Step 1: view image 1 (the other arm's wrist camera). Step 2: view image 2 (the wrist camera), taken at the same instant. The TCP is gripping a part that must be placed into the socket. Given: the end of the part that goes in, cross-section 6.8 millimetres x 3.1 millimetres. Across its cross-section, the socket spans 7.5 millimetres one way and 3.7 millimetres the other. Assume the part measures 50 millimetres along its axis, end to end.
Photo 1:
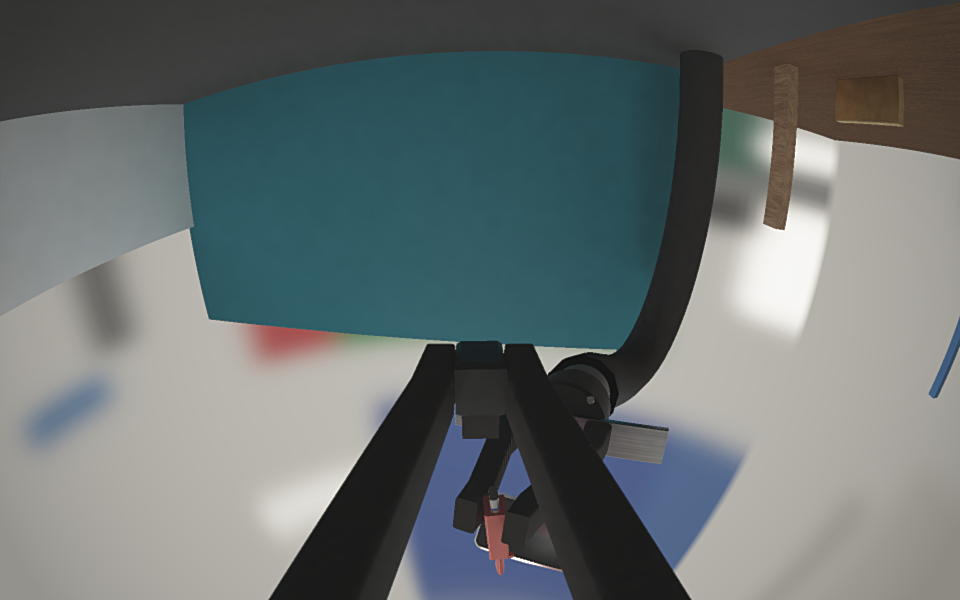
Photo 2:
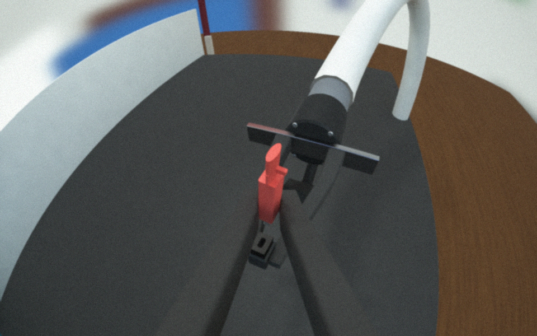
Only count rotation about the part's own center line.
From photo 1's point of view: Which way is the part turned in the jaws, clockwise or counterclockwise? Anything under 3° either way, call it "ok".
Counterclockwise
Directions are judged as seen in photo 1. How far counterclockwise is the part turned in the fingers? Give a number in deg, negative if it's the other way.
25.9
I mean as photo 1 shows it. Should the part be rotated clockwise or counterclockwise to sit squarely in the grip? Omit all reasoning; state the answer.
Clockwise
